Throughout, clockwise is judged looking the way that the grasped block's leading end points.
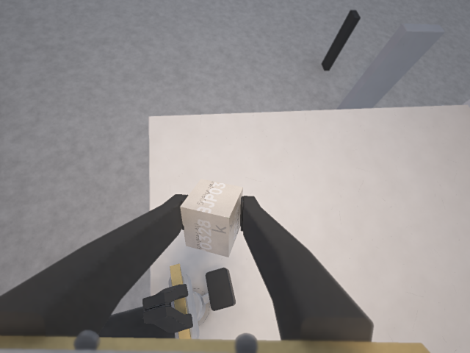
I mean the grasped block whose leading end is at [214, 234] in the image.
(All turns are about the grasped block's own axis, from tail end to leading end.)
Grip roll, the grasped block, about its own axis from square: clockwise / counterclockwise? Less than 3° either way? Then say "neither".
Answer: clockwise
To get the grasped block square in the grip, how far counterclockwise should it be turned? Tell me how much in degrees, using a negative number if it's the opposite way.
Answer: +16
